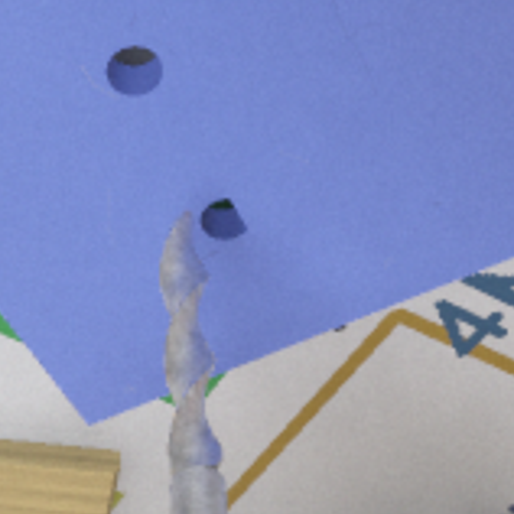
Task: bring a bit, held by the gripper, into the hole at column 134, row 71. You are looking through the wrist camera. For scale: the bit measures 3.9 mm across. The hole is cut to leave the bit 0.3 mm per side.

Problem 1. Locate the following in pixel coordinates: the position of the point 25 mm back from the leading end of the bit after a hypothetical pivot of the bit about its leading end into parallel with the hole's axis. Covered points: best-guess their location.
[191, 455]
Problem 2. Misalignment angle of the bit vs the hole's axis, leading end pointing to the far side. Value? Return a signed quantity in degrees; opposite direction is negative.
+1
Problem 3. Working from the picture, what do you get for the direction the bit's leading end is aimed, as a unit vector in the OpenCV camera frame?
[0.00, -0.77, 0.64]
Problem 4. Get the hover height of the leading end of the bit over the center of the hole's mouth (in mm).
9.9 mm
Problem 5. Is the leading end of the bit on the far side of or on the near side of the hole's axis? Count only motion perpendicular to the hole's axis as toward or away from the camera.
far side
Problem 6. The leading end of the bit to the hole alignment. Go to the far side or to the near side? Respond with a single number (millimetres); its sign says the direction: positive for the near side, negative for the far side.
+8.0
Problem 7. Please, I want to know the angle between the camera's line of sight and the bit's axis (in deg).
37 degrees
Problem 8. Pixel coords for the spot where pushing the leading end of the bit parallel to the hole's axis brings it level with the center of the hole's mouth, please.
[178, 154]
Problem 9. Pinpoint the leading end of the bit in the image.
[181, 229]
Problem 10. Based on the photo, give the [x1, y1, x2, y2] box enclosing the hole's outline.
[106, 46, 163, 95]
